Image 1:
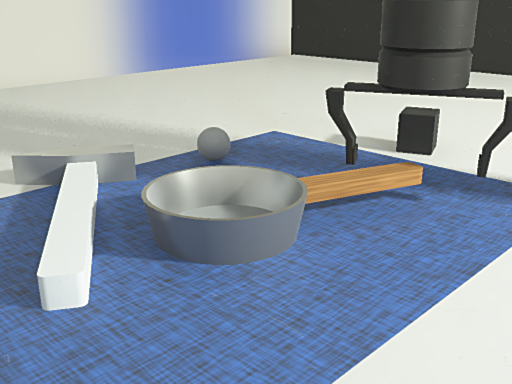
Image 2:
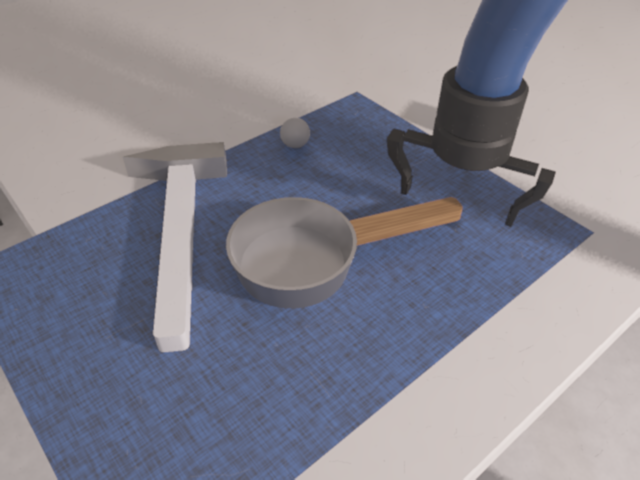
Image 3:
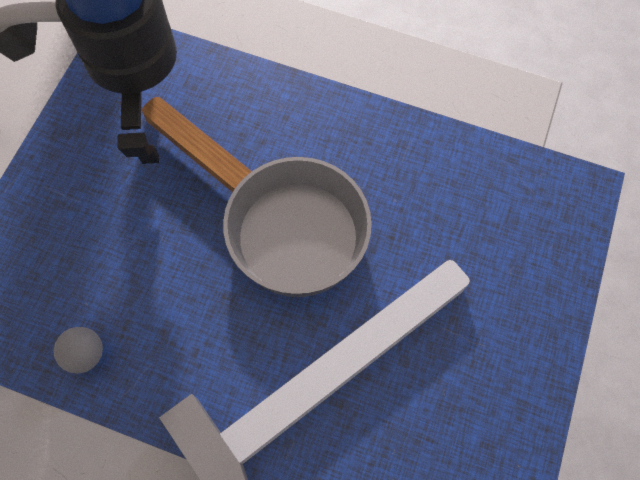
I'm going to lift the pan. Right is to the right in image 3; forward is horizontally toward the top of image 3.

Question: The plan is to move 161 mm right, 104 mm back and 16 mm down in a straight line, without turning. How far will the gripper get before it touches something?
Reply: About 76 mm
